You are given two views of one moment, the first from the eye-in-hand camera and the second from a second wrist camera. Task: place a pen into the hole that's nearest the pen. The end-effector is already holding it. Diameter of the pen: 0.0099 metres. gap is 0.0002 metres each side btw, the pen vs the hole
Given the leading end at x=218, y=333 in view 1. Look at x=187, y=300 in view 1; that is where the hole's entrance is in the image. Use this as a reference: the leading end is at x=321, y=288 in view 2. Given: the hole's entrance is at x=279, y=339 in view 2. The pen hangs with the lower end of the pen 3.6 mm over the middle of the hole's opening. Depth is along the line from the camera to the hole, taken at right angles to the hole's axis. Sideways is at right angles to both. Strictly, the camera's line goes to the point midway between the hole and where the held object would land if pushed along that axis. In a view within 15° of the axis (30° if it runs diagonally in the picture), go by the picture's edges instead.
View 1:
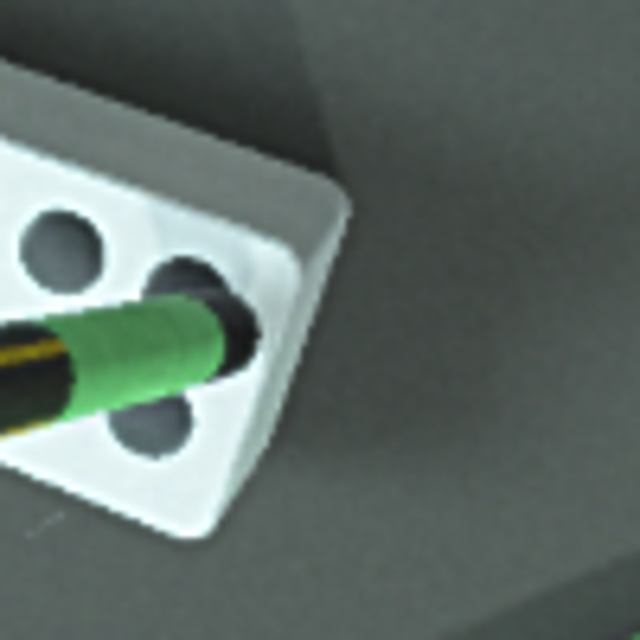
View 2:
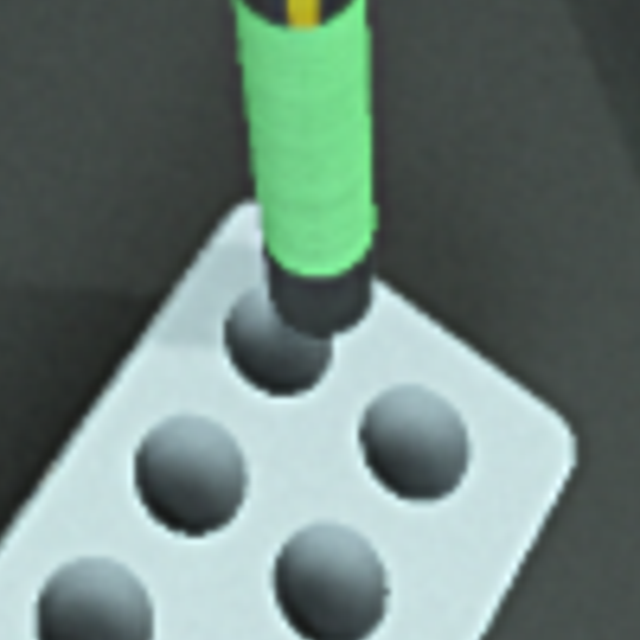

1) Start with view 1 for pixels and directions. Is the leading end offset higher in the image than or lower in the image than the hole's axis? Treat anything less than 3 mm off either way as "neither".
neither
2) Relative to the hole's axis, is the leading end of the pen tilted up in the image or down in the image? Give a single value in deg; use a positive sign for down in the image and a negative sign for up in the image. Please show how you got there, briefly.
Leading end at x=218, y=333
50 mm back along its center line: x=60, y=367
If it were straight, that would be at x=85, y=505
The difference has a component of 124.6 px up in the image
At about 10.13 px/mm, that's 124.6 / 10.13 = 12.3 mm
Its tail end leans asin(12.3 / 50) = 14° that way, so its leading end points down in the image
So: +14
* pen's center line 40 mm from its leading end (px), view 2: x=306, y=89
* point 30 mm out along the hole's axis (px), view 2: x=356, y=210
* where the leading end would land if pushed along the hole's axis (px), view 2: x=313, y=303
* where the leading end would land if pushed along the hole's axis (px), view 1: x=226, y=322
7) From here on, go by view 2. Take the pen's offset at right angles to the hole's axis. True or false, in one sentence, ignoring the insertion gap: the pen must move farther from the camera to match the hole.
False, it must not move farther from the camera.
